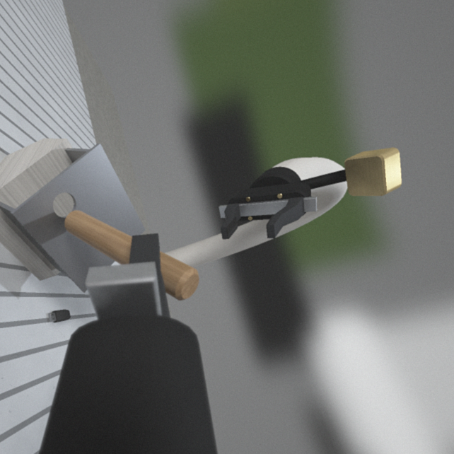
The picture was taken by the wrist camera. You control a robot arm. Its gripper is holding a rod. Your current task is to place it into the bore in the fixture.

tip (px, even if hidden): (74, 221)
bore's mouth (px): (65, 205)
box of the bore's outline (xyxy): [53, 192, 76, 217]
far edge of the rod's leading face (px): (81, 223)
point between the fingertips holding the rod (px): (148, 258)
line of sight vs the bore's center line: 28°
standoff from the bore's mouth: 6.8 mm
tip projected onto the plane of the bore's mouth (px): (69, 219)

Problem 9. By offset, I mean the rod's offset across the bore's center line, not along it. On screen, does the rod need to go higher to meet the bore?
Yes

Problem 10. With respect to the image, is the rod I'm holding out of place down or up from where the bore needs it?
down

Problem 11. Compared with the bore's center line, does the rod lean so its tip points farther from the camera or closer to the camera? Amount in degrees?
closer, 4°

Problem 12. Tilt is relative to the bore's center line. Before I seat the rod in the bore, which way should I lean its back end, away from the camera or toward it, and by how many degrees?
Toward the camera, by 4 degrees.

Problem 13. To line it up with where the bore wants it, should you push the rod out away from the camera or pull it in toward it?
Pull in

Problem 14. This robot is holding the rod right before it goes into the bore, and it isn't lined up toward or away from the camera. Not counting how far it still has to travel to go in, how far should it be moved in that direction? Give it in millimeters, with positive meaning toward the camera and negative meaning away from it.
+6.6 mm
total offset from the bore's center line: 10.2 mm
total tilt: 6°
